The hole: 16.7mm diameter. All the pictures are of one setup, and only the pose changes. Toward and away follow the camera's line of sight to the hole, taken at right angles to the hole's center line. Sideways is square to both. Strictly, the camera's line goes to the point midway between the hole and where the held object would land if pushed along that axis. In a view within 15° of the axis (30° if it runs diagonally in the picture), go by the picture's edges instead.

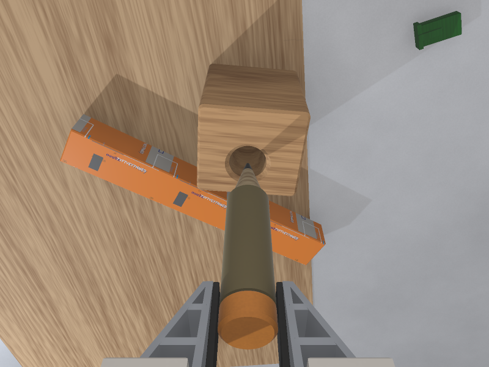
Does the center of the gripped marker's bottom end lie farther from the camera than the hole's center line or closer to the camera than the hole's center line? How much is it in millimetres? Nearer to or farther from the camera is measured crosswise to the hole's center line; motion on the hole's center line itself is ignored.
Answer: 0 mm
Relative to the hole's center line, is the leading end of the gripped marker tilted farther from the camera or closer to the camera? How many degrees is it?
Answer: 0 degrees
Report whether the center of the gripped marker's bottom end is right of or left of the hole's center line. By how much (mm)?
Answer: 0 mm
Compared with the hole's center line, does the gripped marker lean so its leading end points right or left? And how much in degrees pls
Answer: 0 degrees
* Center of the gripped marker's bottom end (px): (247, 164)

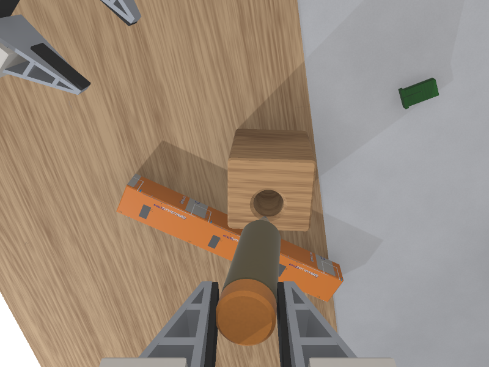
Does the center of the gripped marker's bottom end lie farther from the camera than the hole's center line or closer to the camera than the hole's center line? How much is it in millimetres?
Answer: Closer, 9 mm
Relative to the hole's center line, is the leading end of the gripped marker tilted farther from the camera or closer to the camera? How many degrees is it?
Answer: Farther, 11 degrees
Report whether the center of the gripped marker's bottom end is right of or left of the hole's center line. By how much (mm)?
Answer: Left, 2 mm
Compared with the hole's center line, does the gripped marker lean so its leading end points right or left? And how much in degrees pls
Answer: Right, 3 degrees
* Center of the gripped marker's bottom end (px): (264, 217)

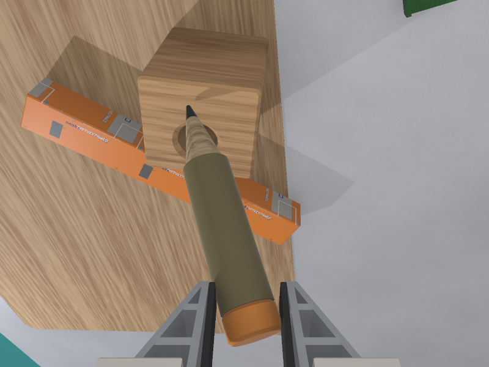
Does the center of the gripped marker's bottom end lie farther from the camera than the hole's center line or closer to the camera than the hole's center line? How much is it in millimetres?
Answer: Closer, 16 mm
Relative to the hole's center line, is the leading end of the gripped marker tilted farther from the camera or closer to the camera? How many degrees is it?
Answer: Closer, 12 degrees
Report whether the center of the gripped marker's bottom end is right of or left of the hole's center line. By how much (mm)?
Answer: Left, 8 mm
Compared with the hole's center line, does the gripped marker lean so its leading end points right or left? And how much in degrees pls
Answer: Left, 29 degrees
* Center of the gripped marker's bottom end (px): (188, 106)

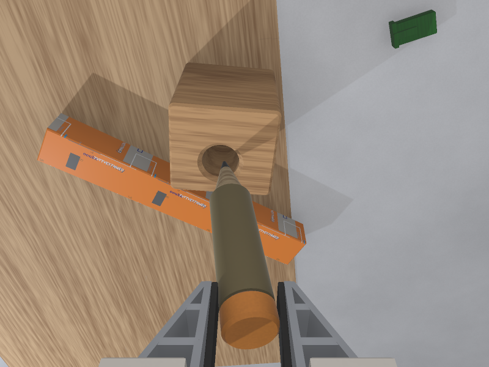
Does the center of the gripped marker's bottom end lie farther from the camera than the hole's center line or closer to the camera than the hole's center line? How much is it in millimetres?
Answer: Closer, 1 mm
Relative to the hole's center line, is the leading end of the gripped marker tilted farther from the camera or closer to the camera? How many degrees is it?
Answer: 0 degrees
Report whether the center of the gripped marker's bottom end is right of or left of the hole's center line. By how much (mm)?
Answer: Right, 2 mm
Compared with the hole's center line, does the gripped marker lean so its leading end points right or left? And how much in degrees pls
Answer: Left, 8 degrees
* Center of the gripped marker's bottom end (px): (224, 162)

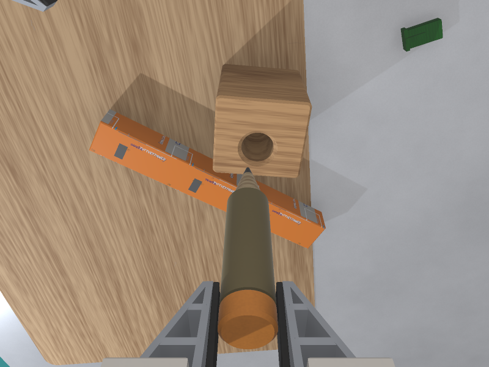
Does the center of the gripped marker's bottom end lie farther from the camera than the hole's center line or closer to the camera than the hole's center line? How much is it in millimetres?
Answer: Closer, 5 mm
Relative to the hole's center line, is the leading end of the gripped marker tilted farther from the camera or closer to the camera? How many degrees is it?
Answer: 0 degrees
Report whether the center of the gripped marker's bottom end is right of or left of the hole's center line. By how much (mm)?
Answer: Left, 5 mm
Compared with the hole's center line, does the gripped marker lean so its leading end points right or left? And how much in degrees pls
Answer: 0 degrees
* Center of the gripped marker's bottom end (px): (247, 168)

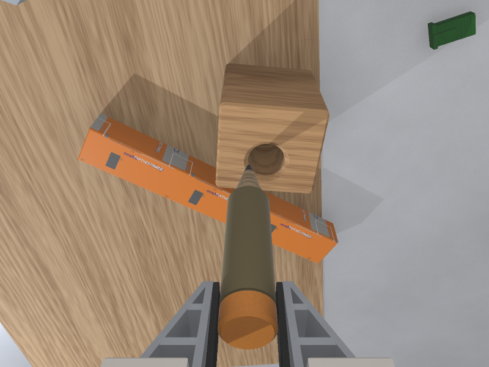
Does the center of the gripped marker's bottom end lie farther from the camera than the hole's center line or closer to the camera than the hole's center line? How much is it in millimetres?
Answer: 0 mm
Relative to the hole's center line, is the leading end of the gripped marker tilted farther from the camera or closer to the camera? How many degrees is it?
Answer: 0 degrees
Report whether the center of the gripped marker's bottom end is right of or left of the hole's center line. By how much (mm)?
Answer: Left, 8 mm
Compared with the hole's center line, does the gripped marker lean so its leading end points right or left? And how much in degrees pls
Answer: 0 degrees
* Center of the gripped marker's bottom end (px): (248, 166)

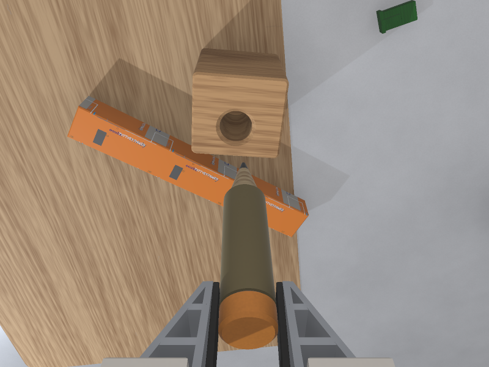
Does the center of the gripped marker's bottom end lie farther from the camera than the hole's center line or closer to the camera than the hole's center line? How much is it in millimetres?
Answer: Farther, 4 mm
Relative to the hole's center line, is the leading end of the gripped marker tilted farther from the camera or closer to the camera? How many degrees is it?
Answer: Closer, 4 degrees
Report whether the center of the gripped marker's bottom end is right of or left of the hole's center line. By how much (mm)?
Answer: Right, 3 mm
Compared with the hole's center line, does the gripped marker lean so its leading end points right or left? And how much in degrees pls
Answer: 0 degrees
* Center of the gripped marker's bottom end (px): (243, 163)

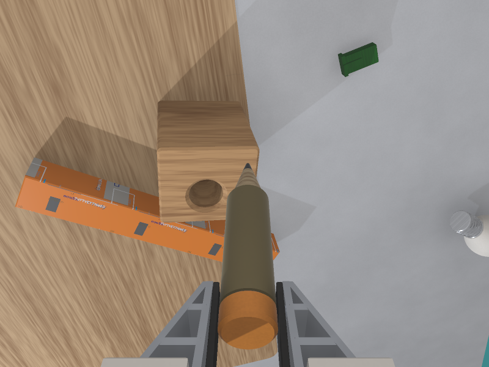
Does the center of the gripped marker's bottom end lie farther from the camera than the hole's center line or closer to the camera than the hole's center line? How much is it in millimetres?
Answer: Closer, 18 mm
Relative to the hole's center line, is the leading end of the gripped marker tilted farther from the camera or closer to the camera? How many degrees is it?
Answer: Farther, 2 degrees
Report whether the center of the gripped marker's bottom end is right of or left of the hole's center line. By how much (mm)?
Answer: Right, 22 mm
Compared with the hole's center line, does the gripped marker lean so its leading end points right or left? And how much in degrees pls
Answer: Right, 10 degrees
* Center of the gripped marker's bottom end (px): (247, 164)
